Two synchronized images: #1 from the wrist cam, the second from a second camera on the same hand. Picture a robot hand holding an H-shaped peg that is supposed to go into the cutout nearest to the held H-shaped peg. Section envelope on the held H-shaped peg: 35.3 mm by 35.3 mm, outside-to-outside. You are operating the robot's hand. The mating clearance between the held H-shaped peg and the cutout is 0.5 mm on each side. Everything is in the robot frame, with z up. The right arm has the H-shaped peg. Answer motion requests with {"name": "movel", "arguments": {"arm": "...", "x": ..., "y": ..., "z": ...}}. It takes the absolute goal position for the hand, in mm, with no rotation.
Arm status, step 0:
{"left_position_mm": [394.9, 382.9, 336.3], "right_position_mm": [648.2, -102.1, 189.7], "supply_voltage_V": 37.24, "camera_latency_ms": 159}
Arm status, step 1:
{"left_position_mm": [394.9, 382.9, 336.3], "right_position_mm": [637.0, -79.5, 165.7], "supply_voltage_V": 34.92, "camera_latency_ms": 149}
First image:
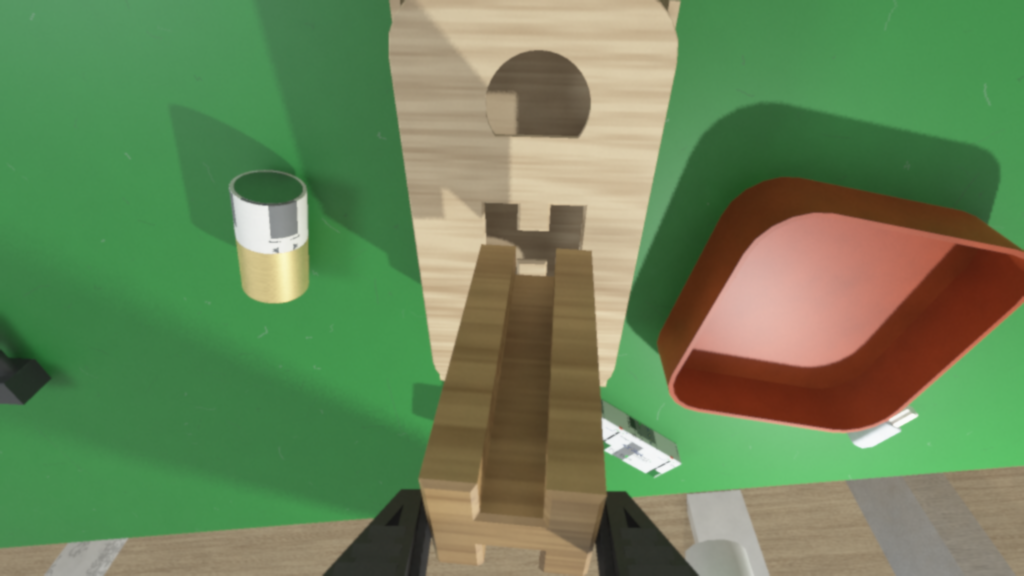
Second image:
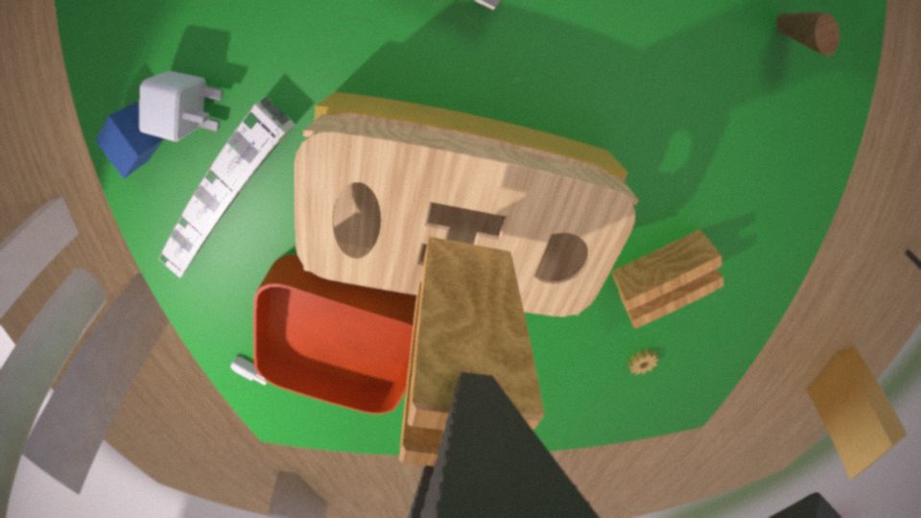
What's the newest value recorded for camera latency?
149 ms
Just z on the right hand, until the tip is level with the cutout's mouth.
{"name": "movel", "arguments": {"arm": "right", "x": 637.0, "y": -79.5, "z": 140.0}}
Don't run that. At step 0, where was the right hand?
[648.2, -102.1, 189.7]
